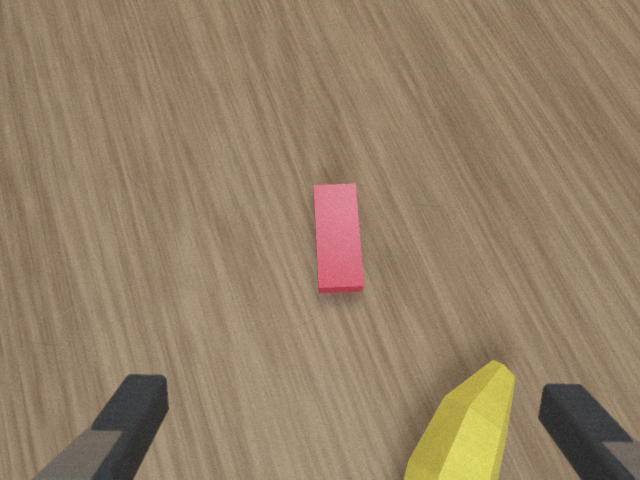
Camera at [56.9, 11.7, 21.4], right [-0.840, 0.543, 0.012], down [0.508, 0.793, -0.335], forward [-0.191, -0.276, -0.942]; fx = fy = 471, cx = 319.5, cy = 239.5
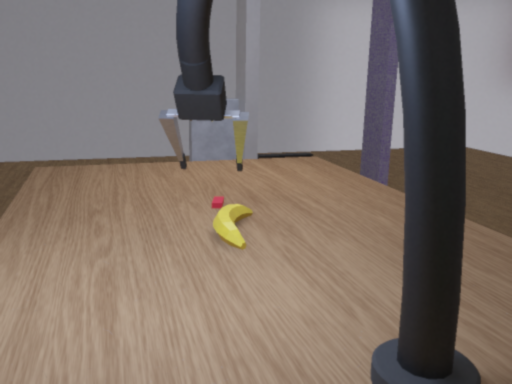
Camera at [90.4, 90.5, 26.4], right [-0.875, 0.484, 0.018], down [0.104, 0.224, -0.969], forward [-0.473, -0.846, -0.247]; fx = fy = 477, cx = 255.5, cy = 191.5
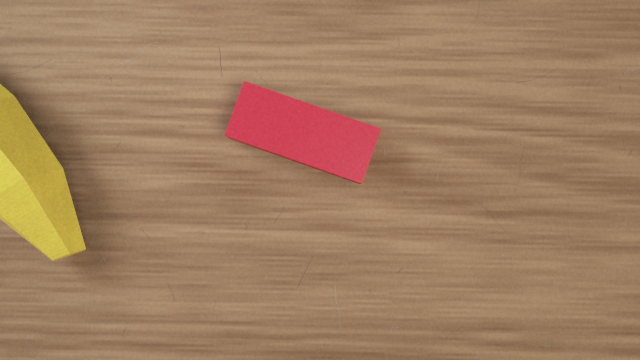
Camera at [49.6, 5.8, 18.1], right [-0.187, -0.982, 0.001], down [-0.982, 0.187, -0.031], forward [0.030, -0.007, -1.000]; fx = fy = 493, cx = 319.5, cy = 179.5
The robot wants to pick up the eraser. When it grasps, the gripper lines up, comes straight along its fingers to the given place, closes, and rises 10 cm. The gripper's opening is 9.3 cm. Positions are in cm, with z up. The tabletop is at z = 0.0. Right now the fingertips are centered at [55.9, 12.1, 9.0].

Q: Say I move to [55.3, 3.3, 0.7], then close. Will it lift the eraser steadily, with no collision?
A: No

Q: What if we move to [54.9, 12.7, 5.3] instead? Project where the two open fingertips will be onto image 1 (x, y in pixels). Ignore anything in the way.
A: [238, 396] and [524, 402]

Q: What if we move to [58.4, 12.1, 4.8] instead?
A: [138, 440] and [423, 446]
